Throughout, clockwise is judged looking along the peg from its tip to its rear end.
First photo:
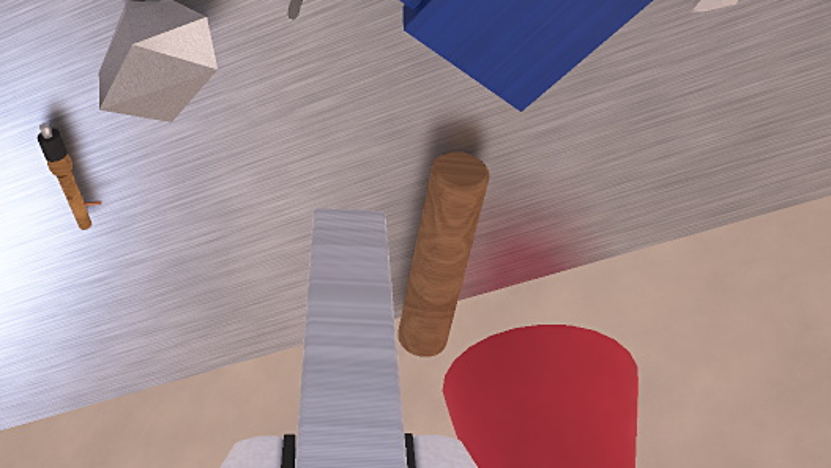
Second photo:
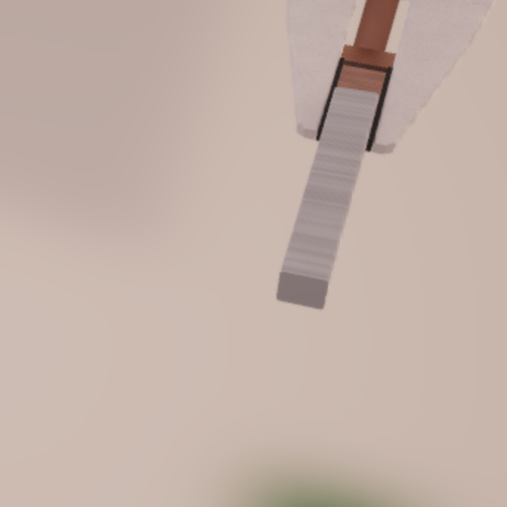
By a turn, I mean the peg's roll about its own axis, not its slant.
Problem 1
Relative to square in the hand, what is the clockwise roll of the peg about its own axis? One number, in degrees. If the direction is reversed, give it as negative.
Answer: -4

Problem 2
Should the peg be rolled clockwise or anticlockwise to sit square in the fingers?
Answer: clockwise
